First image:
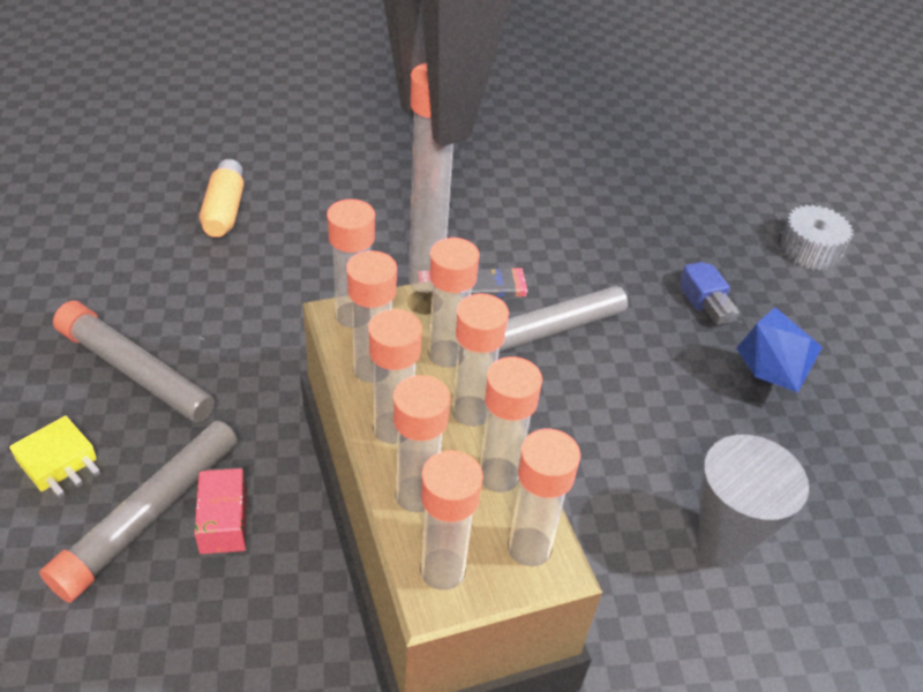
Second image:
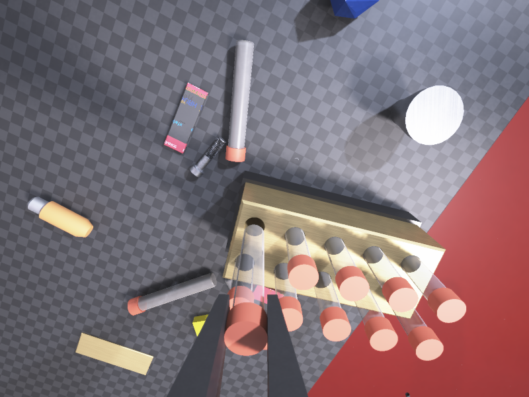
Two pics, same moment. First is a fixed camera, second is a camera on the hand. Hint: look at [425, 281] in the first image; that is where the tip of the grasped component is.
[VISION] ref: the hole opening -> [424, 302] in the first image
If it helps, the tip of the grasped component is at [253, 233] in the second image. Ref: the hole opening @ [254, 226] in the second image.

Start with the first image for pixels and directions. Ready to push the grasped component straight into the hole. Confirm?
Yes. It's lined up and straight, so push it straight in.
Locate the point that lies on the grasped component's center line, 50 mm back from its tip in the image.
[431, 179]
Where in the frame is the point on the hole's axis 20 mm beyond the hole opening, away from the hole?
[426, 265]
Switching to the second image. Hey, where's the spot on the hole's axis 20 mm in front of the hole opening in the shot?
[253, 239]
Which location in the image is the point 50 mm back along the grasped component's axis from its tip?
[250, 276]
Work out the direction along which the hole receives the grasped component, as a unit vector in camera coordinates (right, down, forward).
[0.00, -0.33, 0.95]
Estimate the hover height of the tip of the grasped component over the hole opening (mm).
11.0 mm
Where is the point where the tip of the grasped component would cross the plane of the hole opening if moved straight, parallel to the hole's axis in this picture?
[254, 226]
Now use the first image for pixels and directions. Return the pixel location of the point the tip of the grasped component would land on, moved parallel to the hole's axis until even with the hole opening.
[424, 301]
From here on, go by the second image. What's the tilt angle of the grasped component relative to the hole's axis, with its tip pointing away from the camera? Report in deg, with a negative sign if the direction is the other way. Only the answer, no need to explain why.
0
